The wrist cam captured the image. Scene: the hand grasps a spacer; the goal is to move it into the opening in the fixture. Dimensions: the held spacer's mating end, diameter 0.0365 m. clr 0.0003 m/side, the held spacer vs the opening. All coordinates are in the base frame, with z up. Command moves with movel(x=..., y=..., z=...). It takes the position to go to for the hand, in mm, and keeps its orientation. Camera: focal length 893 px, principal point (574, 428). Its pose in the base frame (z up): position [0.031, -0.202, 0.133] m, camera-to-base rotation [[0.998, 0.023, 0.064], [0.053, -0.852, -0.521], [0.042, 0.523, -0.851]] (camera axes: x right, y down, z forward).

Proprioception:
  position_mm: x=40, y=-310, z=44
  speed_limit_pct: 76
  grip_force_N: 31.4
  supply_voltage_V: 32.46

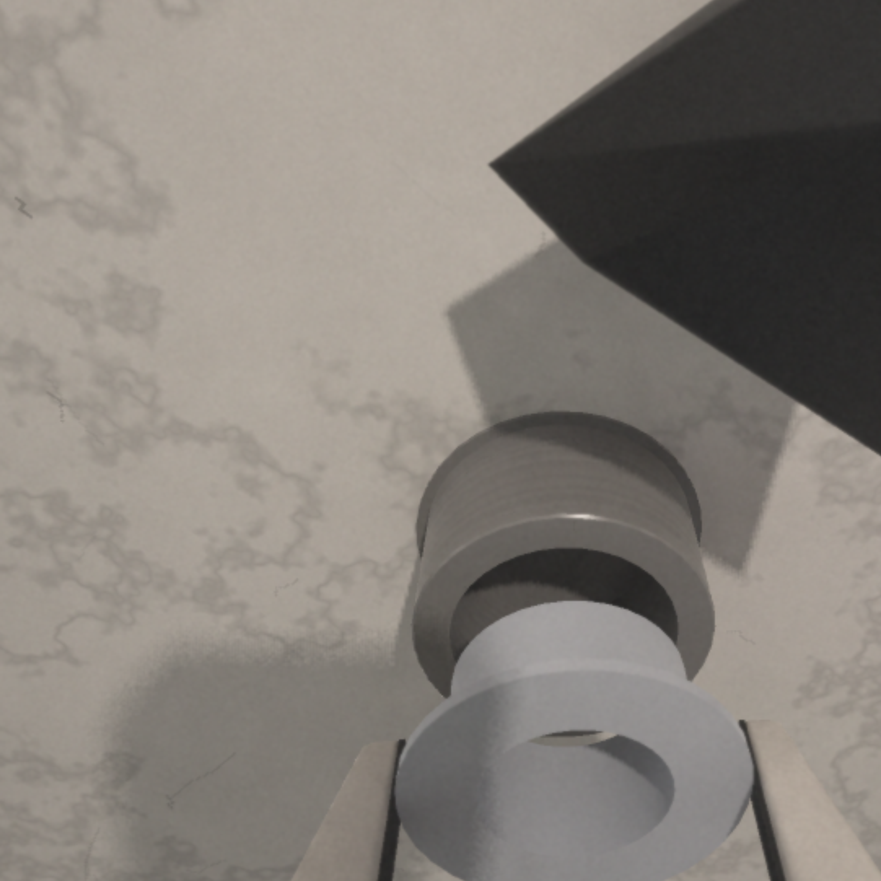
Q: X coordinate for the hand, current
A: 40
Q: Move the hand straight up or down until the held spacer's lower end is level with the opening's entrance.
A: movel(x=40, y=-310, z=36)
